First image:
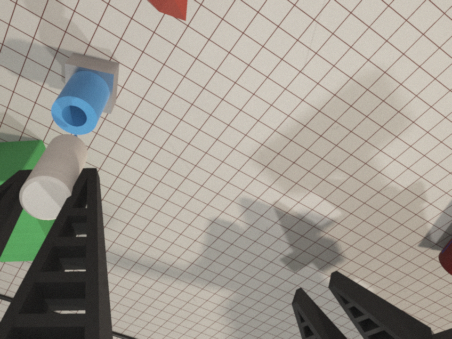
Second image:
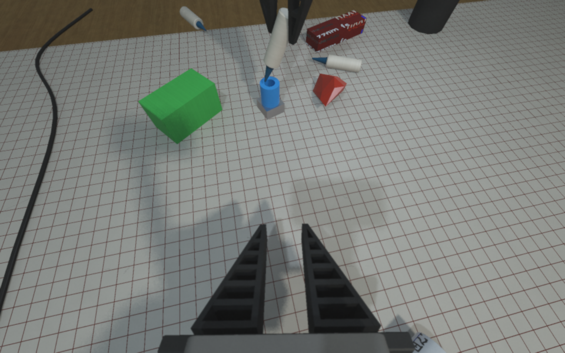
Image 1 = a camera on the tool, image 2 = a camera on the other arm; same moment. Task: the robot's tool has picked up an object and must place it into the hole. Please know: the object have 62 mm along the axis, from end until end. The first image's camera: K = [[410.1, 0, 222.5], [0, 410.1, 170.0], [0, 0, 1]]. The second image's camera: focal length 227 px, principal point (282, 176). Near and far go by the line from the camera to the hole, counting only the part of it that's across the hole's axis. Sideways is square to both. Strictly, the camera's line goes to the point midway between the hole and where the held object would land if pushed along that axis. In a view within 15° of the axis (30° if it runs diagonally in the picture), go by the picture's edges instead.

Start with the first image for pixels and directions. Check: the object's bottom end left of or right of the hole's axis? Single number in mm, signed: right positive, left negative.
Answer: +4
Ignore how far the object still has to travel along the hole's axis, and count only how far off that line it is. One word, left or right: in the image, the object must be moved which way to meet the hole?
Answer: left
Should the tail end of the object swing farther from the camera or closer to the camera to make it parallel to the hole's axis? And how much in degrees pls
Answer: 20 degrees farther
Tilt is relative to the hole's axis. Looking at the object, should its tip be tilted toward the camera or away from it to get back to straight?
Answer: toward
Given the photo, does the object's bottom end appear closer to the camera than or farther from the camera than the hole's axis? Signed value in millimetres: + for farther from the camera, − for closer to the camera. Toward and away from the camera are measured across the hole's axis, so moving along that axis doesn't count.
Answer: +5
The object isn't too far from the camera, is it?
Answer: Yes, it is.
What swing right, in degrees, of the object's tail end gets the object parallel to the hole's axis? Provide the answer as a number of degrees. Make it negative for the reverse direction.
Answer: 0
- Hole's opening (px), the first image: (74, 116)
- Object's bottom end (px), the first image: (75, 136)
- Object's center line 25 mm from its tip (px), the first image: (65, 156)
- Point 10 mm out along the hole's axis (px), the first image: (67, 128)
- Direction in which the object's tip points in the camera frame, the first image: [-0.18, -0.39, 0.90]
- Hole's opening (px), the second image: (269, 82)
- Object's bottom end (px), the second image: (265, 81)
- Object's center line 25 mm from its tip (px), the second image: (273, 57)
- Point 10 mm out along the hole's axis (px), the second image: (269, 74)
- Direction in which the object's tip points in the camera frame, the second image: [-0.35, 0.51, 0.79]
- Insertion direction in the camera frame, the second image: [-0.01, 0.48, 0.88]
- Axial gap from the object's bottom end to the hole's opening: 6 mm
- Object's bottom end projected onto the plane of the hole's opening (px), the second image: (265, 86)
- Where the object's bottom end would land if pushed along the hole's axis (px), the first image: (79, 128)
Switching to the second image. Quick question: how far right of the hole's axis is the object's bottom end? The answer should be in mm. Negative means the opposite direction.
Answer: -4
